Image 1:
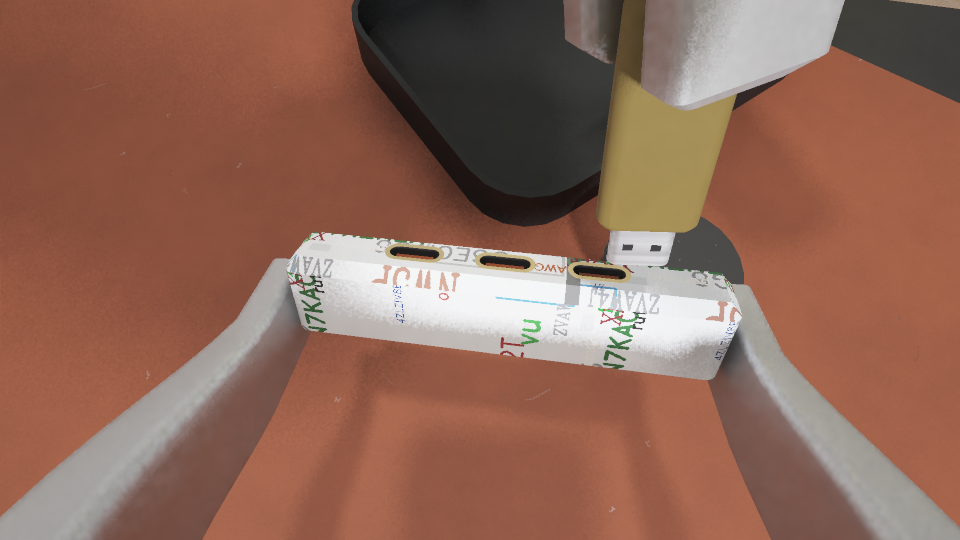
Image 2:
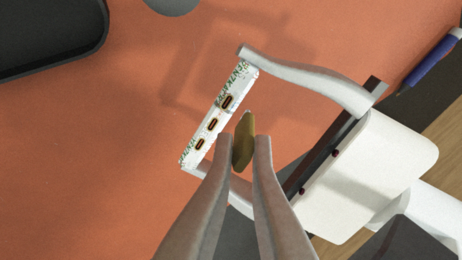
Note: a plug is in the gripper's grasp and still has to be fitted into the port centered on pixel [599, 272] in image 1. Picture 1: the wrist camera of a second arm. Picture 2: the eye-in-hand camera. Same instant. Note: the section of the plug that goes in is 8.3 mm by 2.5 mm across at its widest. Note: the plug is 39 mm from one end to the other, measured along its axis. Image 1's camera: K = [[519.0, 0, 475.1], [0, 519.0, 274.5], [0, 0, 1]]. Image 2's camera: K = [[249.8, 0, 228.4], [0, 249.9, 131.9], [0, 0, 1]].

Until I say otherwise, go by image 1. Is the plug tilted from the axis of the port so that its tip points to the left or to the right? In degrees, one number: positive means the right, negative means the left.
+1.9

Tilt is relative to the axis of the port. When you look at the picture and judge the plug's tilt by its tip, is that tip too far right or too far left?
The tip is too far right.

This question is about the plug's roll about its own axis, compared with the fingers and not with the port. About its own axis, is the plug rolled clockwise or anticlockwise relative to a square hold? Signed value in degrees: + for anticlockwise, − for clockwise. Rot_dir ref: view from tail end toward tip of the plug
-27.0

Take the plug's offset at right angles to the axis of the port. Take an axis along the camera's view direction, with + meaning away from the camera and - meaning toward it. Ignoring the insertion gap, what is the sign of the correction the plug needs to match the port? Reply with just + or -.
+

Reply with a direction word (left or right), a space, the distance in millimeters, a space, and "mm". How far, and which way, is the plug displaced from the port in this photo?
right 5 mm

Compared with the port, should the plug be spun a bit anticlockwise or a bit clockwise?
clockwise

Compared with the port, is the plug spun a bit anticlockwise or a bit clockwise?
anticlockwise

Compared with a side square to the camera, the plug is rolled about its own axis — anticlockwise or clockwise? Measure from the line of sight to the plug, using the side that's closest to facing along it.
anticlockwise

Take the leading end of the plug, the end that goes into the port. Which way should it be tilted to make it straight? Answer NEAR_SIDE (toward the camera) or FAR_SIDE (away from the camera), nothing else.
NEAR_SIDE

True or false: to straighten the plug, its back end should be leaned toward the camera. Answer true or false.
false

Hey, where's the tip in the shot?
(636, 260)

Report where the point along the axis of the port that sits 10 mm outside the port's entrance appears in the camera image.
(609, 222)

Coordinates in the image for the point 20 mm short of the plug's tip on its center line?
(665, 126)

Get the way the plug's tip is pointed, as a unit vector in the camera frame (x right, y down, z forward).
[0.05, 0.74, 0.68]

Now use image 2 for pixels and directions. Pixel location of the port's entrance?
(226, 102)

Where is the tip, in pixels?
(244, 115)

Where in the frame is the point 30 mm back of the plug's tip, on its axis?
(242, 150)

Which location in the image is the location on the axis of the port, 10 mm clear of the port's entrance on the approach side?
(224, 109)

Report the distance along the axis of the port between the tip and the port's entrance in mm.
11 mm

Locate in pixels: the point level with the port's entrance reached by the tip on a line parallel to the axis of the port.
(246, 108)

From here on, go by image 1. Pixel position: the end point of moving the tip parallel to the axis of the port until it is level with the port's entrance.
(622, 316)

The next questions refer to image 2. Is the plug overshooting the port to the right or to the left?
right

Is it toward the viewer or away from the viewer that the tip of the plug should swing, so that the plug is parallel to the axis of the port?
away
